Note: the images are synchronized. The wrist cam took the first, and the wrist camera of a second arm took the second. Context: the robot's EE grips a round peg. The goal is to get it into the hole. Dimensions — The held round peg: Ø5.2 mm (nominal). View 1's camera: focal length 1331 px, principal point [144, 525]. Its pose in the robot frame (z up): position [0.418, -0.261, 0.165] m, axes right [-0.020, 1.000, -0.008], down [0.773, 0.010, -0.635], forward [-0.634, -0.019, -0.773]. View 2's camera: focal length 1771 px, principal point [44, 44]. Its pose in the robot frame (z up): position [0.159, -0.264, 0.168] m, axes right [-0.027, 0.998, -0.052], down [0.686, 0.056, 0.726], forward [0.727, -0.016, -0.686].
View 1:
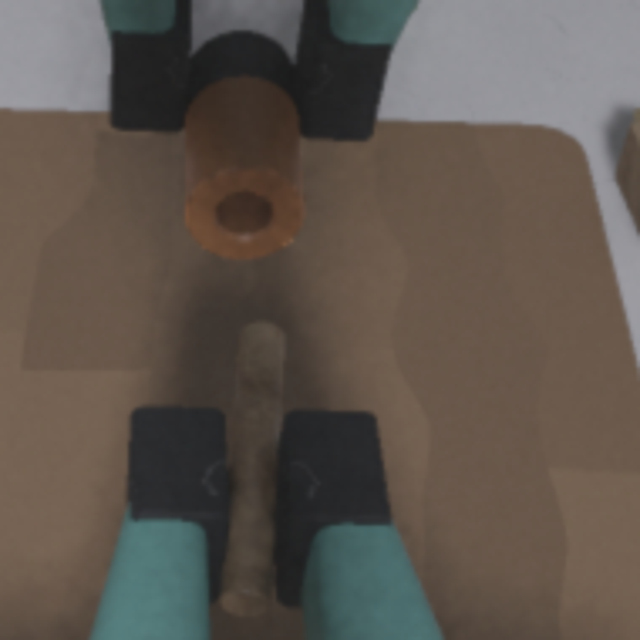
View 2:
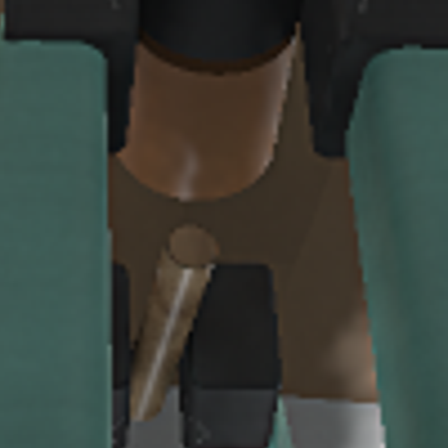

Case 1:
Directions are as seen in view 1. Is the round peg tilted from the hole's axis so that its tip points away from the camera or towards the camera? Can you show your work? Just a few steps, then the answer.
If it were straight, the round peg would be seen about 46° from end-on
It's seen about 49° from end-on
Its back end leans 49 - 46 = 3° away from the camera, so its tip points towards the camera
=> towards
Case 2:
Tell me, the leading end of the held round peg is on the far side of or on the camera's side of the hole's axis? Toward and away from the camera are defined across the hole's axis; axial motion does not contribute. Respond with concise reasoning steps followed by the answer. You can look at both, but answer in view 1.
View 1: tip at [262, 335], hole at [244, 216]
View 2: tip at [191, 246], hole at [192, 136]
Let g be the gap along the axis, d the offset away from view 1's camera, and s the offset to the right in view 1
s ≈ 1.5 mm
In view 1 it looks 13.6 mm out along the axis: 0.65 g + 0.76 d - 0.01 s = 13.6
In view 2 it looks 11.0 mm out along the axis: 0.61 g - 0.79 d - 0.02 s = 11.0
Solving: g = 19.6 mm, d = 1.2 mm
=> far side
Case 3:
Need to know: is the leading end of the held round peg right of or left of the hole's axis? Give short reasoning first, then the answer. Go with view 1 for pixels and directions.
Tip at [262, 335], hole at [244, 216]
Gap along the axis ≈ 19.5 mm
Pushed straight in, it lands at [257, 222]
Its miss has a component of 12.3 px right
Scale that way ≈ 8.06 px/mm
Offset = 12.3 / 8.06 = 1.5 mm
=> right
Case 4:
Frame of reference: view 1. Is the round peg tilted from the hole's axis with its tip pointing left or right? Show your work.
Tip at [262, 335]
30 mm back along its center line: [248, 553]
If it were straight, that would be at [272, 545]
The difference has a component of 24.6 px left
At about 9.71 px/mm, that's 24.6 / 9.71 = 2.5 mm
Its back end leans asin(2.5 / 30) = 5° that way, so its tip points right
=> right
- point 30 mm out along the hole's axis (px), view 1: [251, 396]
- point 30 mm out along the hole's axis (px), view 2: [167, 309]
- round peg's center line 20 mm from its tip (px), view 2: [161, 337]
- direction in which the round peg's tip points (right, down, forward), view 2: [0.10, -0.60, -0.80]
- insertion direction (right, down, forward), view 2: [0.02, -0.65, -0.76]
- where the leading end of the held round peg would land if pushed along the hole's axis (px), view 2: [210, 128]
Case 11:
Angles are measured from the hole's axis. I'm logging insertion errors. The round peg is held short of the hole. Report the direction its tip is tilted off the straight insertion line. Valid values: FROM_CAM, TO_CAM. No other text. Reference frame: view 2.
TO_CAM
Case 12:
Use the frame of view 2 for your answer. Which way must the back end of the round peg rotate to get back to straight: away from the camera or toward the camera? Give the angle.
Toward the camera, 3°
